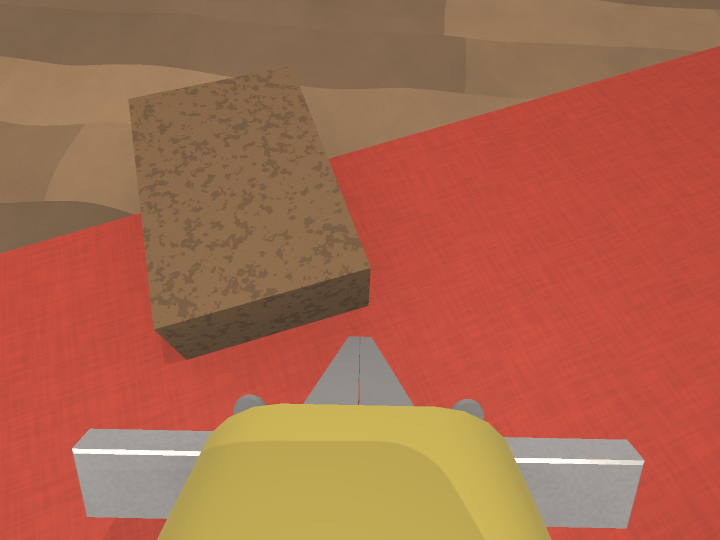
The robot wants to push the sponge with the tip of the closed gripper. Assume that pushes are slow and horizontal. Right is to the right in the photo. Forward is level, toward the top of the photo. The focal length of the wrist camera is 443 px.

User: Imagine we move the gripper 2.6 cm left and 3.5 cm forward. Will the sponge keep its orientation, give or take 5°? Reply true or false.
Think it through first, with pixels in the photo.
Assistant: The push goes from (359, 346) to (277, 239).
In the photo, it goes mostly up.
The center of mass is at (244, 198). Projected to the push's height, it's at (241, 192).
The push's line passes through the center of mass.
Pushing up, through the center of mass, slides it with almost no turn.
Answer: true

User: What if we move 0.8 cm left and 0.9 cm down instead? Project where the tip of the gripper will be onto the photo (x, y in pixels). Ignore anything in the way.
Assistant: (332, 355)
